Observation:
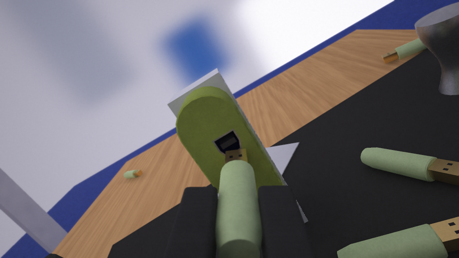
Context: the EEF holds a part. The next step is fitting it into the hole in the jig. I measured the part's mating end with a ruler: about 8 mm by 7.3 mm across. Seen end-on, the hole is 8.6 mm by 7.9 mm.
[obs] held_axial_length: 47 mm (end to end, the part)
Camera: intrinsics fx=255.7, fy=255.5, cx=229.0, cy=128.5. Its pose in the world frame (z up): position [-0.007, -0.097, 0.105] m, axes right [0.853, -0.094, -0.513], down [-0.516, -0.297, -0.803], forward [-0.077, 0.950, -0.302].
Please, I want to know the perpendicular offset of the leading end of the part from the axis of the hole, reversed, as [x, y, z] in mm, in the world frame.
[0.1, 0.0, 6.6]
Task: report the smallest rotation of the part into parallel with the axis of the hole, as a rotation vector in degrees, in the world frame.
[0, 0, 6]
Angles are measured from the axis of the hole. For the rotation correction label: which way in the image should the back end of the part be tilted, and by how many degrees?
Right, 6°
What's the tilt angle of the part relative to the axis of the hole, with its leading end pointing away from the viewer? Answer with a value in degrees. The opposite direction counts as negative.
-2
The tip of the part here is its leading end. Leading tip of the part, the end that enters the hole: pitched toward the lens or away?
Toward the lens
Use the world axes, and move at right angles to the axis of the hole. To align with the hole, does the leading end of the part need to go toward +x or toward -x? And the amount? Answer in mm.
+x, 0.1 mm
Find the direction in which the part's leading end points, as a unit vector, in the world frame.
[0.13, 0.99, 0.00]
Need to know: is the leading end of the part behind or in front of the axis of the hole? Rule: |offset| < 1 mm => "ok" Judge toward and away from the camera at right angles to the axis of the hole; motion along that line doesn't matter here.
behind
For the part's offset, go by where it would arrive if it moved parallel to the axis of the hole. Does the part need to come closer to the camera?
Yes.
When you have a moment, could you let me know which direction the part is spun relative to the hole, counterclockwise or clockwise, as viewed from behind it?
Clockwise
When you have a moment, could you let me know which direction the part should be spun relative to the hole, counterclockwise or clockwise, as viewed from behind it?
Counterclockwise
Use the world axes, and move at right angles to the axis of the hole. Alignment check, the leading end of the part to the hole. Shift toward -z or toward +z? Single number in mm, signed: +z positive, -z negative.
6.6
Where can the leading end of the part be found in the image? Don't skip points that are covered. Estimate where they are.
(237, 157)
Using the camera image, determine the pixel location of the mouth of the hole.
(228, 144)
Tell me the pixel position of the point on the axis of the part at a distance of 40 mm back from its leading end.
(238, 231)
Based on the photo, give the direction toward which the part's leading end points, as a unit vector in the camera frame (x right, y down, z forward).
[0.02, -0.36, 0.93]
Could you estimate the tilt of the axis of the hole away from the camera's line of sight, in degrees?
22°
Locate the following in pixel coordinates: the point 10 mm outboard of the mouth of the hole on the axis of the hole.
(230, 154)
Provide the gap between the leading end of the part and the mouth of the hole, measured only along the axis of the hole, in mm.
0.6 mm
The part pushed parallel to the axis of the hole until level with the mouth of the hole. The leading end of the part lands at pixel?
(236, 157)
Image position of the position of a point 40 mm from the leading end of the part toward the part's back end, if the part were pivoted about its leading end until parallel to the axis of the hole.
(253, 223)
